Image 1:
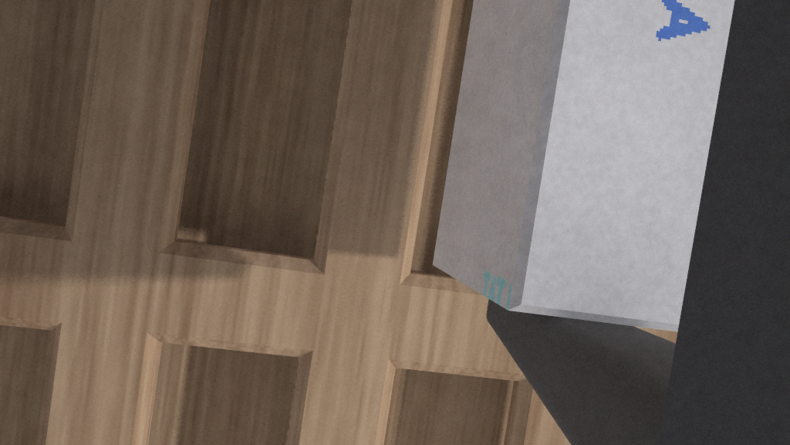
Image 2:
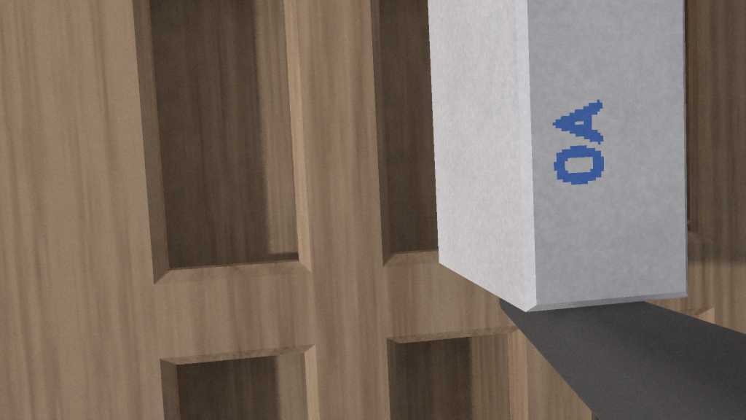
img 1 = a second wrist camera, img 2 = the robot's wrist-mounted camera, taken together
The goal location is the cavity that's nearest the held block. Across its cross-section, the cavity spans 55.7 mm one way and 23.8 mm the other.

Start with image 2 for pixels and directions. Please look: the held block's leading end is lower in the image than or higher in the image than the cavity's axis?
lower
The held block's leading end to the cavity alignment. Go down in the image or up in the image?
up
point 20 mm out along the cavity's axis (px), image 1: [544, 119]
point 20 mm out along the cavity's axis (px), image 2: [484, 90]
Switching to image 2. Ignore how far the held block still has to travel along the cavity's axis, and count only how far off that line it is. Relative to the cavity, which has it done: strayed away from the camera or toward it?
away
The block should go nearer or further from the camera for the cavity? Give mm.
Nearer, 2.0 mm.
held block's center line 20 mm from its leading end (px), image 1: [571, 93]
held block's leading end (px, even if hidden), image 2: [487, 104]
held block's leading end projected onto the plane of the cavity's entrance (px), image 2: [461, 111]
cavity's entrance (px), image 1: [501, 129]
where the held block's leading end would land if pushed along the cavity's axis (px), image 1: [488, 118]
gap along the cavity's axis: 14.3 mm
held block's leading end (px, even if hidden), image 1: [516, 110]
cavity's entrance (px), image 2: [448, 104]
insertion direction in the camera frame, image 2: [-0.16, -0.07, 0.99]
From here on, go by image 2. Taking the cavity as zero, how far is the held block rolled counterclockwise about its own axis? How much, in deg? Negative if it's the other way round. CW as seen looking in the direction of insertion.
0
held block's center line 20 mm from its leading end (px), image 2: [539, 88]
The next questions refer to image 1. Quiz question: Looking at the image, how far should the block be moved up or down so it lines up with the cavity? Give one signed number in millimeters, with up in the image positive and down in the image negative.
-2.5 mm
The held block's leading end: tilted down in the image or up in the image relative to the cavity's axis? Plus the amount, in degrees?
0°
